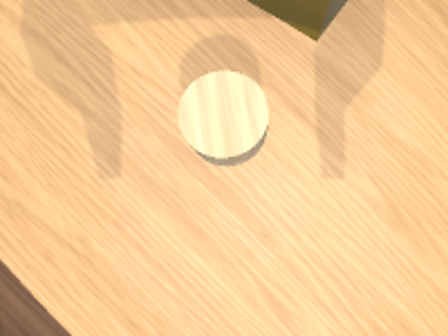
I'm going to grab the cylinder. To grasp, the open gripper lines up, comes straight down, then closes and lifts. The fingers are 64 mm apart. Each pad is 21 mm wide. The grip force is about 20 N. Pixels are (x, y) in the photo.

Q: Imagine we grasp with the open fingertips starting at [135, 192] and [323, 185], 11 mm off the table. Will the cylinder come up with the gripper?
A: No
